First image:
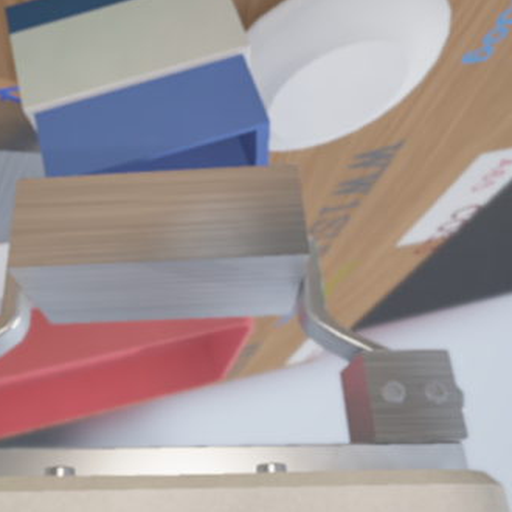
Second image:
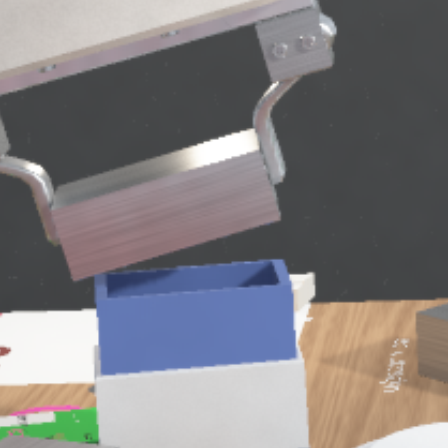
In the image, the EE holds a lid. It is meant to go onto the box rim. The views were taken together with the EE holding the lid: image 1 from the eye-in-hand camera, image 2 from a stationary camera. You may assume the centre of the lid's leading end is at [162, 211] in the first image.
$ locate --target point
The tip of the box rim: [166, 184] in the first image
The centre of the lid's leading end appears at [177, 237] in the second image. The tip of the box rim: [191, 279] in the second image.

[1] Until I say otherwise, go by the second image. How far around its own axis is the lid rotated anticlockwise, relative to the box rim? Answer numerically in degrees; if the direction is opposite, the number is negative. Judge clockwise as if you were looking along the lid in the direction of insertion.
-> -3
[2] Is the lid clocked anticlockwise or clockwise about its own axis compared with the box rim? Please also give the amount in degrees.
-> 3° clockwise
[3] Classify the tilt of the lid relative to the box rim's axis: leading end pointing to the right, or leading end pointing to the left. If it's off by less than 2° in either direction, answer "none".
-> Right
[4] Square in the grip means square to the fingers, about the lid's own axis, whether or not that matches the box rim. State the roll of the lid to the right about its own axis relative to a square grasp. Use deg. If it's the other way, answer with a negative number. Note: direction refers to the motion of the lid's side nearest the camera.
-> +5
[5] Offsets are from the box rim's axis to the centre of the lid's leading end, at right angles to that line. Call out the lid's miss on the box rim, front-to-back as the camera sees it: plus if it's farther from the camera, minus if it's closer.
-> +6.5 mm
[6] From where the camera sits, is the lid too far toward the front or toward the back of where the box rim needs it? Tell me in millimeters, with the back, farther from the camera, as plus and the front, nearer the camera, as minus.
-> +6.5 mm
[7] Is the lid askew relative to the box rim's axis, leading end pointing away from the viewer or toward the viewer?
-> Toward
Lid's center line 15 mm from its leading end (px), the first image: [163, 270]
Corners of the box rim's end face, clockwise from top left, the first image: [46, 185], [270, 121], [266, 184], [80, 237]
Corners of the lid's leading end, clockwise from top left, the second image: [79, 254], [276, 195], [280, 220], [73, 282]
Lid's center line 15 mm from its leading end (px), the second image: [162, 186]
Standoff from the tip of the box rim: 10.4 mm
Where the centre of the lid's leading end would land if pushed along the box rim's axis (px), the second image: [180, 274]
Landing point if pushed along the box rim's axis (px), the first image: [152, 174]
